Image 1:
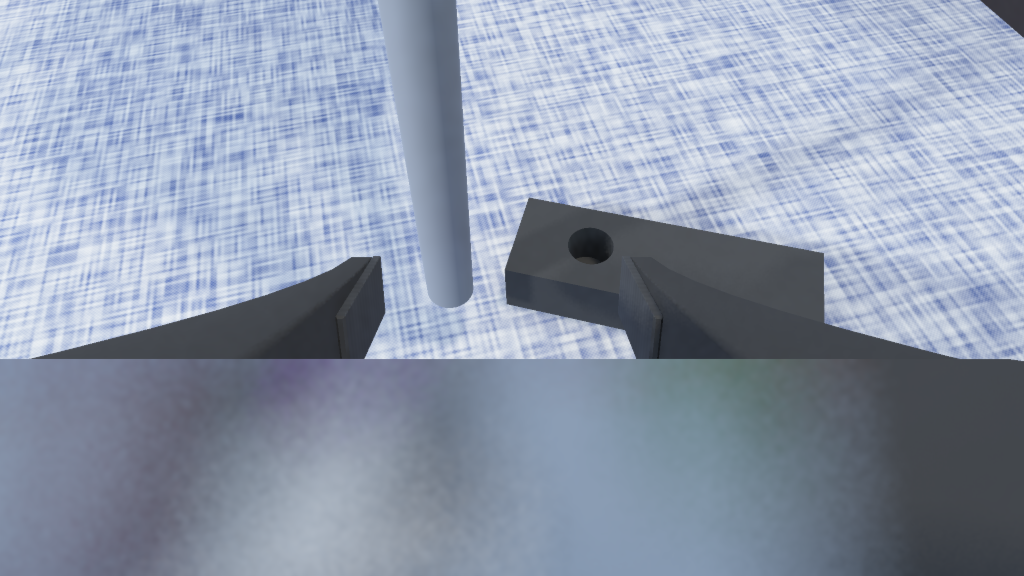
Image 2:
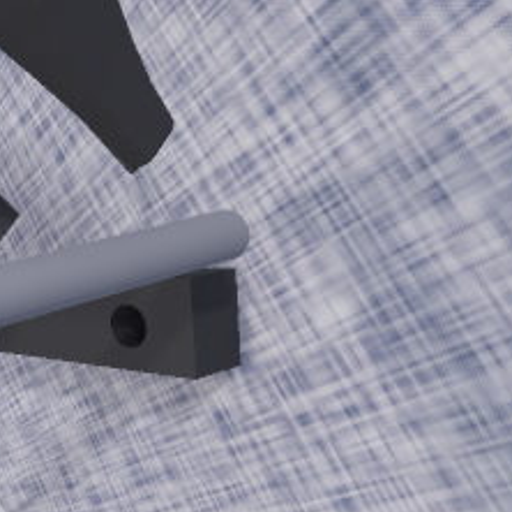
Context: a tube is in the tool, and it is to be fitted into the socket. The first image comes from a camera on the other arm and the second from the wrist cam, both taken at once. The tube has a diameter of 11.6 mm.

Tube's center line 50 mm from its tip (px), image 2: [54, 280]
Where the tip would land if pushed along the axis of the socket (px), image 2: [230, 233]
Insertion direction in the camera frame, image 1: [0.03, 0.54, 0.84]
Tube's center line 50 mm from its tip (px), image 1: [432, 133]
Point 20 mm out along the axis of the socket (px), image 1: [598, 195]
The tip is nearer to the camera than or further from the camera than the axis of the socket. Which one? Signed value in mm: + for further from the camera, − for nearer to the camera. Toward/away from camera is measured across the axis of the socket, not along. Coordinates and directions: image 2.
-35.5
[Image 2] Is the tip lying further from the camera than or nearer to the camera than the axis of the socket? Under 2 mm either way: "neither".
Nearer
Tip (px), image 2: [225, 234]
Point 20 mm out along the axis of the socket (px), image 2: [72, 340]
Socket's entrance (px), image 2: [128, 326]
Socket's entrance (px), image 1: [590, 245]
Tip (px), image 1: [450, 288]
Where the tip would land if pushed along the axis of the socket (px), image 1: [451, 292]
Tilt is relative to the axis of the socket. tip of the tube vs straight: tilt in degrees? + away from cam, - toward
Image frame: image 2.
-2°
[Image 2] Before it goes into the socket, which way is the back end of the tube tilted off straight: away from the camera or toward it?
The back end is tilted 2° away from the camera.
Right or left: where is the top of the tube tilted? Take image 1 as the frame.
right
